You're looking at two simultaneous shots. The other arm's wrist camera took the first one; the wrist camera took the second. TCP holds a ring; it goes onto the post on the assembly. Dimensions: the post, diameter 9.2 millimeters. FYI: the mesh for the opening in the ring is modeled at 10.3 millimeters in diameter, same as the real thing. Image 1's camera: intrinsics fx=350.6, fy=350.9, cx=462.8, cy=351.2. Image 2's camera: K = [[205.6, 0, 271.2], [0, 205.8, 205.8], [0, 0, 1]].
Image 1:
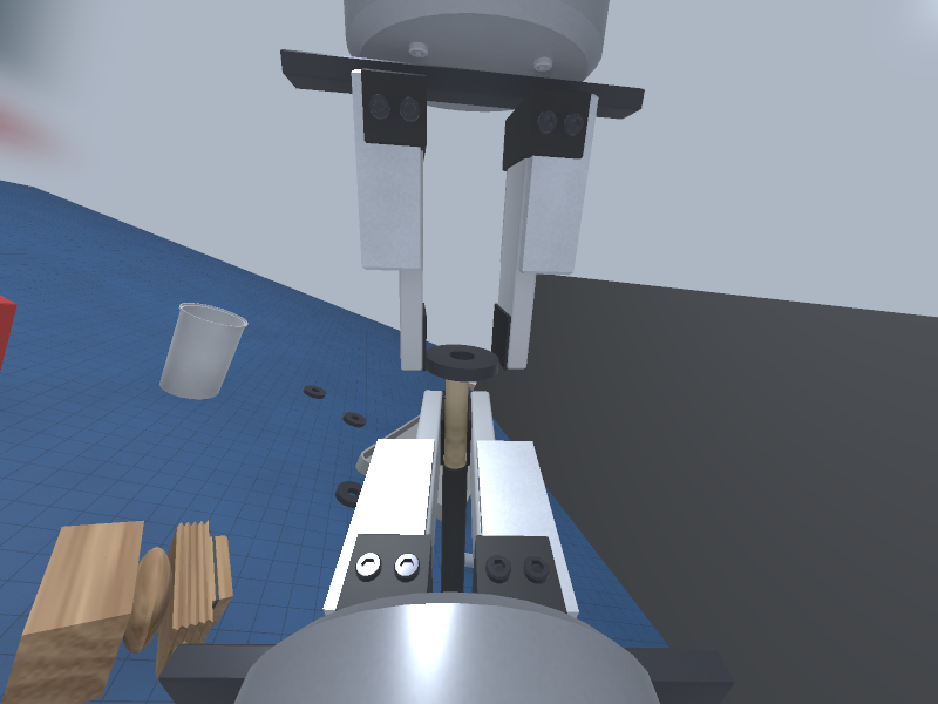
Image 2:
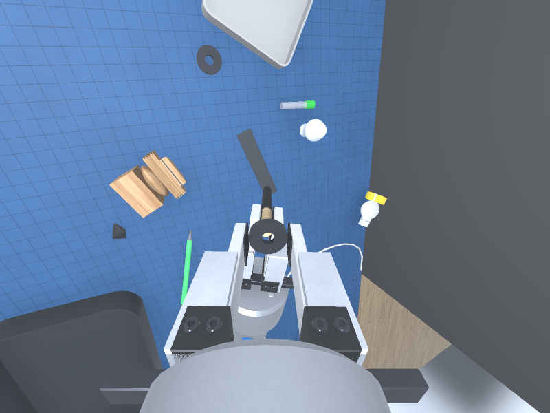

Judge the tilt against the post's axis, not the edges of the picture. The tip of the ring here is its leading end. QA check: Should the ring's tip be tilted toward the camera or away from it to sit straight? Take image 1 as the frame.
The tip should be tilted 5° toward the camera.
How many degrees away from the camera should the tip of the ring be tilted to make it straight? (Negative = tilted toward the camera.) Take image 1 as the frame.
-5°
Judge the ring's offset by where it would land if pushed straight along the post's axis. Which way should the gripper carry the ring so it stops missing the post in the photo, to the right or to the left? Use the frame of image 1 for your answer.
It should carry it to the left.
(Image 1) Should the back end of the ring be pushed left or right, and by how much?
Left, 3°
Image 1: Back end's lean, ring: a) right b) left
a
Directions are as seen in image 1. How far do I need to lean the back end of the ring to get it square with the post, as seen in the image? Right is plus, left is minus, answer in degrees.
-3°
